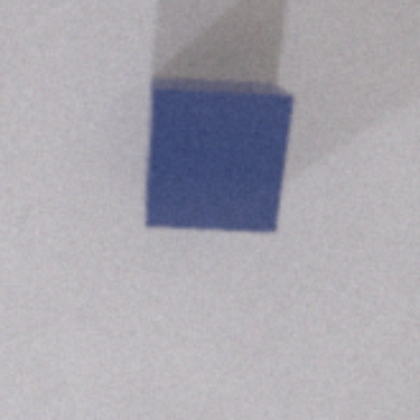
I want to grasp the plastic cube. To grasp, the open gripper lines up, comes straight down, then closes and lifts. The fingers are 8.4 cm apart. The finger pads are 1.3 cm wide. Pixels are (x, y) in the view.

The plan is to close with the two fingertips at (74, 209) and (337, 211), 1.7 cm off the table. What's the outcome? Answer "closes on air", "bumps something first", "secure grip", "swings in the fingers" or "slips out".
secure grip
